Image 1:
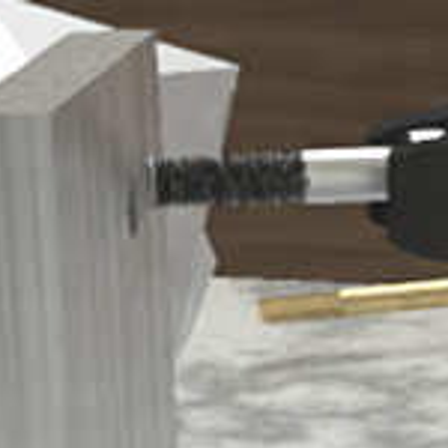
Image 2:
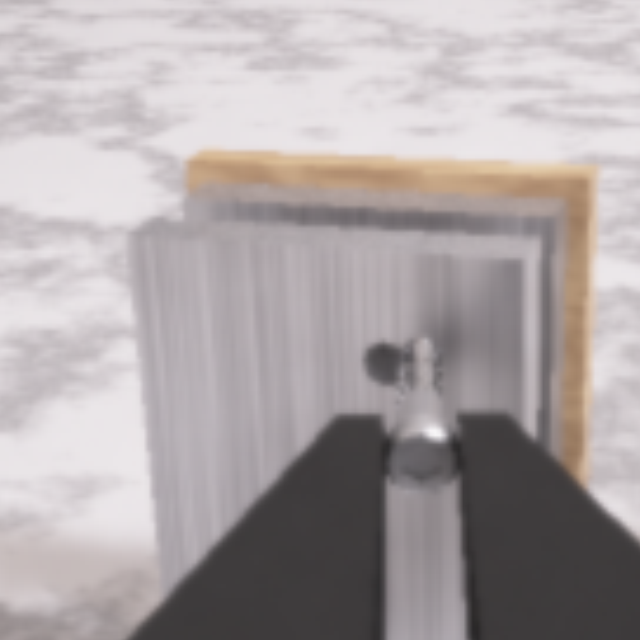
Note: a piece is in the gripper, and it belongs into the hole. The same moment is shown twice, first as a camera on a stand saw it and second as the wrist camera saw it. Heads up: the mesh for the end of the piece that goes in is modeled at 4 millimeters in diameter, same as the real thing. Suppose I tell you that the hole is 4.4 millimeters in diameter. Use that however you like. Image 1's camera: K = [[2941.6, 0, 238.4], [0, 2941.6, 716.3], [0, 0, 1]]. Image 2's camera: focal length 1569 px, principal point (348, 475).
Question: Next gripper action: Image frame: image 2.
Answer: Swing the piece's back end 16° left, pivoting on its tip. Shift the piece 4 mm left and 1 mm toward the bottom of the picture. Then push it straight in.

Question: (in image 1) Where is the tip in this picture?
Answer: (149, 183)

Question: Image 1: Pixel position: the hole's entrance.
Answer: (133, 209)

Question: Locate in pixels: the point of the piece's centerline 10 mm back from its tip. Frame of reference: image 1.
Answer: (282, 178)

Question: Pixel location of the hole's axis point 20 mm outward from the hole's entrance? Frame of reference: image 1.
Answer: (404, 204)

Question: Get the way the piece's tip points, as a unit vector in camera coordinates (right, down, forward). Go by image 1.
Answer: [-0.99, 0.06, -0.12]

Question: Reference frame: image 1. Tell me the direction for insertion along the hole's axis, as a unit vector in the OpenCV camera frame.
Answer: [-0.99, -0.01, 0.15]

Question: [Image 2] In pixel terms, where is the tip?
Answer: (419, 357)

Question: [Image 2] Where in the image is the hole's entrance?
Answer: (385, 364)

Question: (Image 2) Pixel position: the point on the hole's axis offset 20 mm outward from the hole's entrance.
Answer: (318, 448)

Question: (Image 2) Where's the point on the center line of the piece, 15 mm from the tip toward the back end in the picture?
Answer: (421, 424)

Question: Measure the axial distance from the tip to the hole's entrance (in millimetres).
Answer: 1 mm

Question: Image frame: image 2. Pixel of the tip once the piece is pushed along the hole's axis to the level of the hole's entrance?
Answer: (421, 354)

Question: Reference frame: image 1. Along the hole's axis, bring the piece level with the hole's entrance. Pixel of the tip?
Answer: (140, 183)

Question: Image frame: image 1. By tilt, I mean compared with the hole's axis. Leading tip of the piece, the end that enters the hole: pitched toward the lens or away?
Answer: Toward the lens

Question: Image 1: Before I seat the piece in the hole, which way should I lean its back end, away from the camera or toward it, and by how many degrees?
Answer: Toward the camera, by 16 degrees.

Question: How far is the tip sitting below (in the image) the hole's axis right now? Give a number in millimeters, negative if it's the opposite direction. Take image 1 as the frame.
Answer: -2

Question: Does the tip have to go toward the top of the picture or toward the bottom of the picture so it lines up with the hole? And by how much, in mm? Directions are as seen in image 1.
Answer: Down, 2 mm
